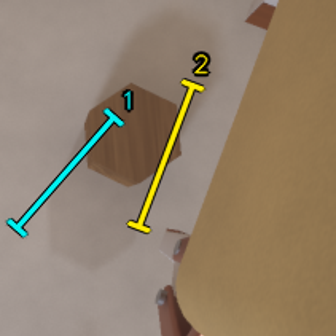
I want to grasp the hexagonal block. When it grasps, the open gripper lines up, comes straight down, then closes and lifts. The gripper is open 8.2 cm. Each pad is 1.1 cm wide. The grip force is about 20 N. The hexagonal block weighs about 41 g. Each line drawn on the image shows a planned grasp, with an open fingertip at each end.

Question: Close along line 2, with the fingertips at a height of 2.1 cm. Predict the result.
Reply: It slips out as the fingers close.
